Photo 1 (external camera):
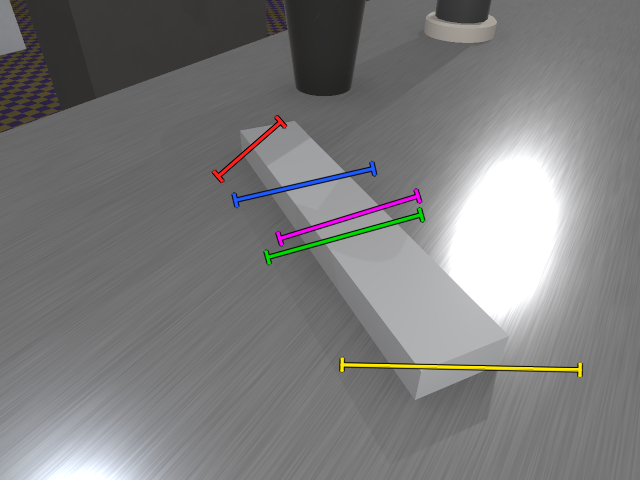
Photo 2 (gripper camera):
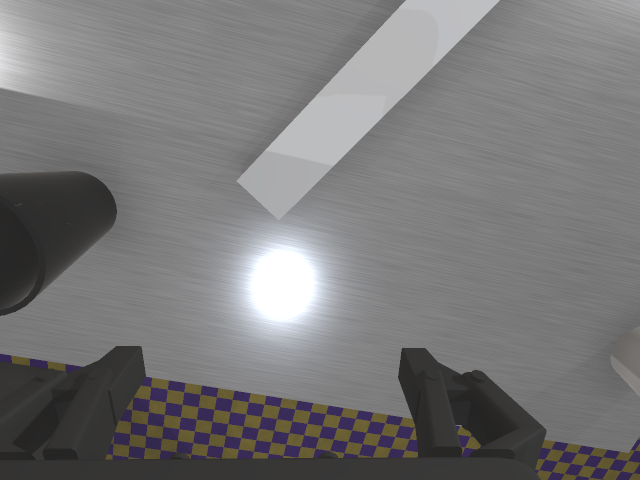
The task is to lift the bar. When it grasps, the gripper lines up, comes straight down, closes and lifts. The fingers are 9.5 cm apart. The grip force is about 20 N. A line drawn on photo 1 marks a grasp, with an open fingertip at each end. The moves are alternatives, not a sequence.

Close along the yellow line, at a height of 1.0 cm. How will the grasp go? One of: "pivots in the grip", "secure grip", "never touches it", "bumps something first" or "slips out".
slips out

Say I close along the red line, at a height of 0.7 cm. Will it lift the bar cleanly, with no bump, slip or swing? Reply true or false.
false
